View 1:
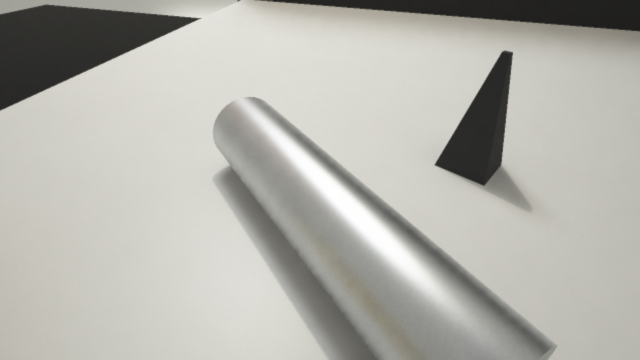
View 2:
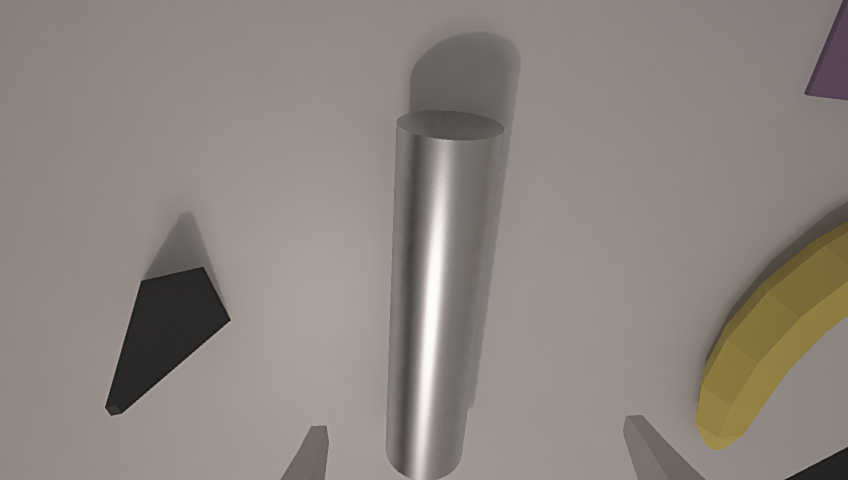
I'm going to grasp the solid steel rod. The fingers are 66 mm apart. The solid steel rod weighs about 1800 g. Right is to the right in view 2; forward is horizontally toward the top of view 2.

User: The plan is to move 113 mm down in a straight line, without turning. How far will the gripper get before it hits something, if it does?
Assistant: All the way
